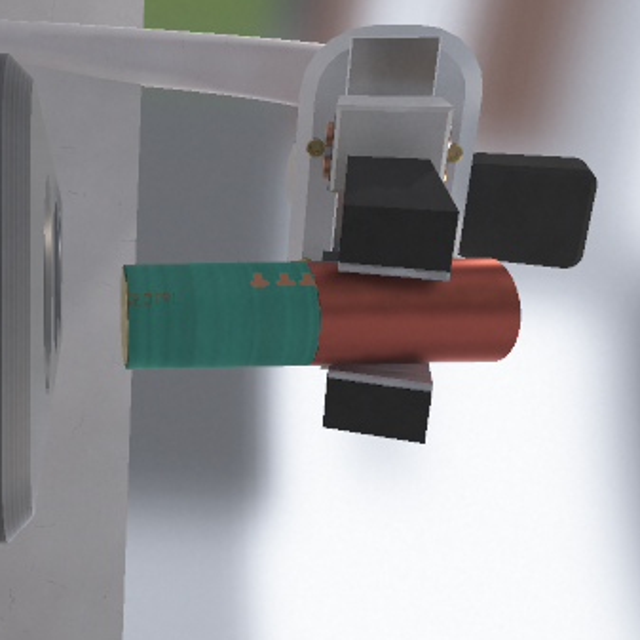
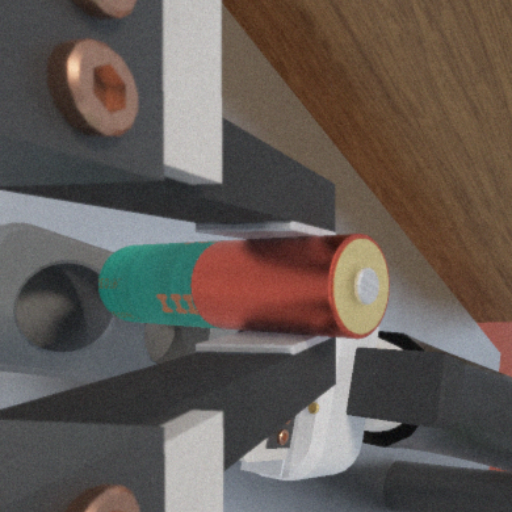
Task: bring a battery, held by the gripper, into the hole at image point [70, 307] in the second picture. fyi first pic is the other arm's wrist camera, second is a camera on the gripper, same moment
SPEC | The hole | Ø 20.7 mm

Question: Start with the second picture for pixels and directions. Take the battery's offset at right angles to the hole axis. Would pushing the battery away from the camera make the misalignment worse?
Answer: Yes
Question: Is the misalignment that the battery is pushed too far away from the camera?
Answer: Yes
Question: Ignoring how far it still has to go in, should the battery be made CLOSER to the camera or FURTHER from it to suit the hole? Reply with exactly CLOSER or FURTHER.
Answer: CLOSER
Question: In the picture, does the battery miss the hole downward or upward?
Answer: It misses upward in the picture.
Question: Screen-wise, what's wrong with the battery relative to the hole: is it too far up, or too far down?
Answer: It's too far up on the screen.
